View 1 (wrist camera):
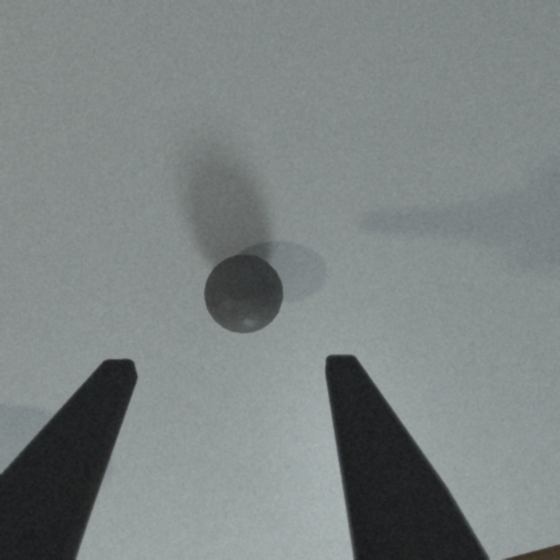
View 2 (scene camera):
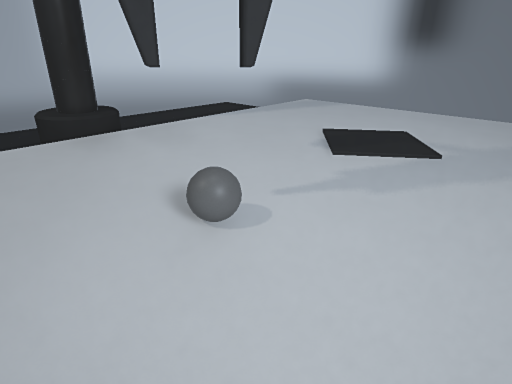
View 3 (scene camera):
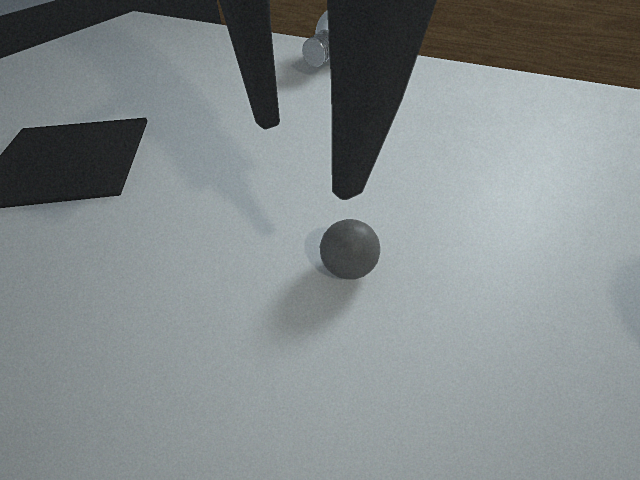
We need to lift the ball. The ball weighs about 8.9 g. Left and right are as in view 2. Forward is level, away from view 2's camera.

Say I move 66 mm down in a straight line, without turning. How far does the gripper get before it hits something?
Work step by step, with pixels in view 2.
Path of the gripper's tip: [201, 67] to [207, 181]
Height above the table: 80 mm to 14 mm
Nothing is in the way.
Answer: All the way
